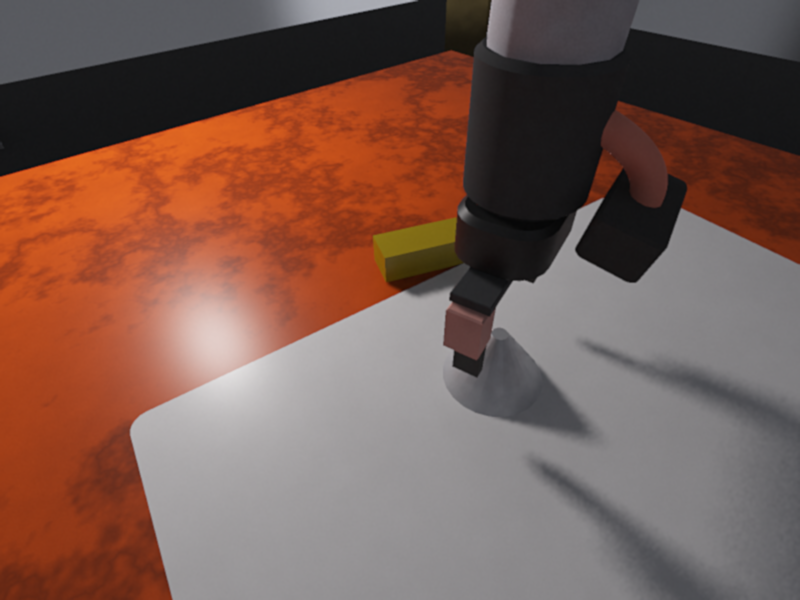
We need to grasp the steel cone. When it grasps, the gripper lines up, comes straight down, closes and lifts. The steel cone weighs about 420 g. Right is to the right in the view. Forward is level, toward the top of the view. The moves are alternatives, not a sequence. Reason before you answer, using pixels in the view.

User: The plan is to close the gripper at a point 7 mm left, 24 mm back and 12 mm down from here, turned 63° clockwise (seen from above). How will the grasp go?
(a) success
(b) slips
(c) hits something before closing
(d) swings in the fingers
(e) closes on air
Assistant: Open fingertips: (421, 358) and (560, 364)
Their height above the table: 24 mm
Way in: clear.
The fingers overlap it by 17 mm from their tips.
They meet a corner or a slope.
That's too steep for friction to hold.
Answer: b

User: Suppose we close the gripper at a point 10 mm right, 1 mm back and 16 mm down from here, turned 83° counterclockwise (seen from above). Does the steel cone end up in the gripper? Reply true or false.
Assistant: Open fingertips: (456, 308) and (572, 369)
Their height above the table: 21 mm
Way in: clear.
The fingers overlap it by 11 mm from their tips.
They meet a corner or a slope.
That's too steep for friction to hold.
Answer: false
